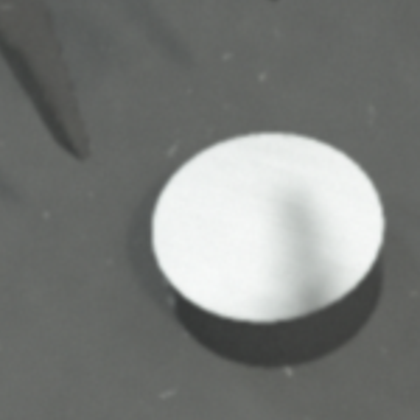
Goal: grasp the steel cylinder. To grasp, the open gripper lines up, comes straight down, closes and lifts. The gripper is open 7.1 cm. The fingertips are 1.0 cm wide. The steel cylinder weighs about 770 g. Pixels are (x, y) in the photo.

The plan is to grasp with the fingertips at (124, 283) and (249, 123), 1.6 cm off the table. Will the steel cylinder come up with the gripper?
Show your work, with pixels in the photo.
Way in: clear.
The fingers overlap it by 1.0 cm from their tips.
They only catch its edge, so the first finger pushes it aside.
Answer: No.
